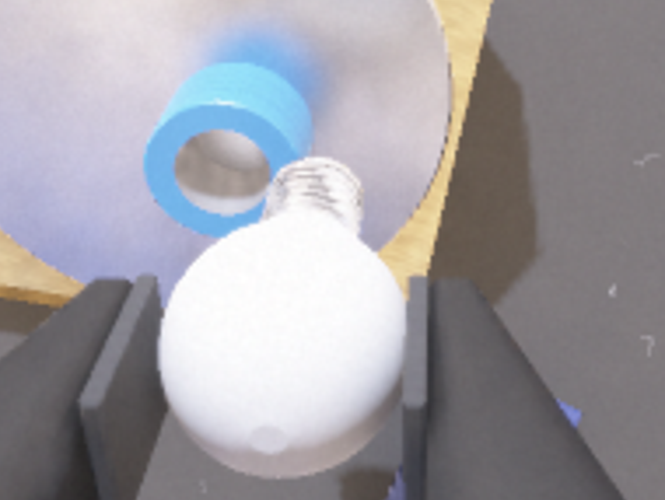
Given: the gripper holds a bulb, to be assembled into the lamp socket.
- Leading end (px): (317, 196)
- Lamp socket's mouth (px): (222, 173)
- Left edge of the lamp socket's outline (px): (175, 159)
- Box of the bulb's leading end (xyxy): [270, 156, 364, 234]
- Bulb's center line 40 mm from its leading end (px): (276, 401)
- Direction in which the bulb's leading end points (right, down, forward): [0.00, -0.46, 0.89]
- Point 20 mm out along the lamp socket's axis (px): (193, 244)
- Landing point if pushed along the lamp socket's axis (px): (326, 156)
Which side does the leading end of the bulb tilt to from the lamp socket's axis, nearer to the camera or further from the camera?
Nearer
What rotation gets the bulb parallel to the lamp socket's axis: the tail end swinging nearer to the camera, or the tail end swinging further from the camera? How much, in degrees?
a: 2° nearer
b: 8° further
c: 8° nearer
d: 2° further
a
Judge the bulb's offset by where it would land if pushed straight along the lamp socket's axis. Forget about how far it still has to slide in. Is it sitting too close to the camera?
Yes
